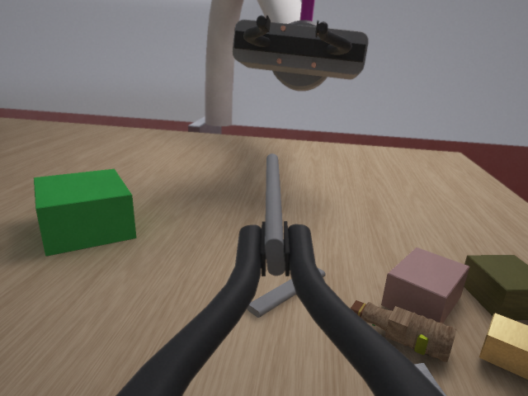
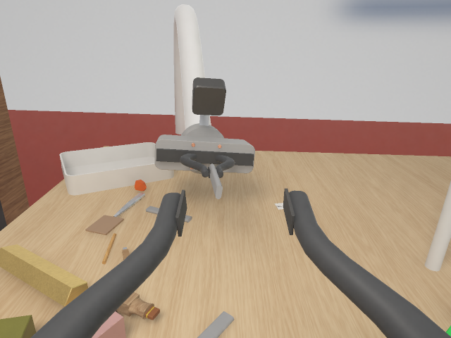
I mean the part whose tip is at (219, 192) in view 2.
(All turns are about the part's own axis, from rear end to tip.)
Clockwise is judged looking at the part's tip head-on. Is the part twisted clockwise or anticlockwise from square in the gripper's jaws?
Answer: clockwise
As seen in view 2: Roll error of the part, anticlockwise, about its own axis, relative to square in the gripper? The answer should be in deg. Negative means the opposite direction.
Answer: -4
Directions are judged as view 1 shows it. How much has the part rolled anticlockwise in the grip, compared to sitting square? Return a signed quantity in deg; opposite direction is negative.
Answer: 4
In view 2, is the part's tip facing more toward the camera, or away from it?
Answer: toward
